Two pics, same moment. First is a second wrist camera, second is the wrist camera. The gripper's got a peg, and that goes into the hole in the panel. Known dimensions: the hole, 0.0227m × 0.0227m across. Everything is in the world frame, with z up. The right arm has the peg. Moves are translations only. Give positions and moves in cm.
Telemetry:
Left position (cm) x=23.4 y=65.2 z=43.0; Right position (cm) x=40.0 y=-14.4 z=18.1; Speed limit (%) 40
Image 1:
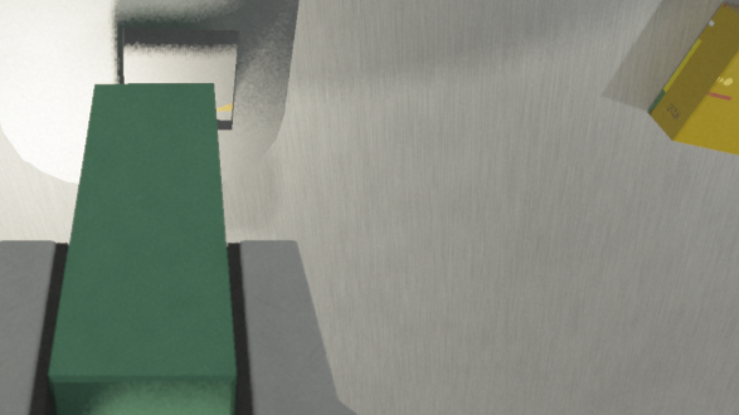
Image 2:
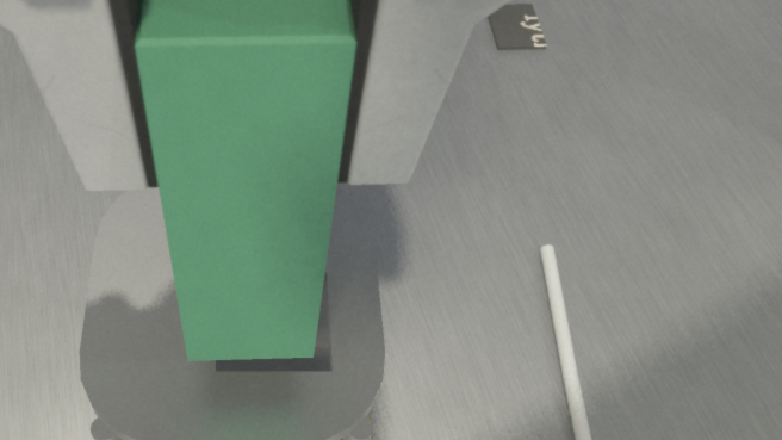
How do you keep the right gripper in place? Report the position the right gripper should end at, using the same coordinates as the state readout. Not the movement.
x=40.0 y=-14.4 z=18.1
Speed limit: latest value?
40%
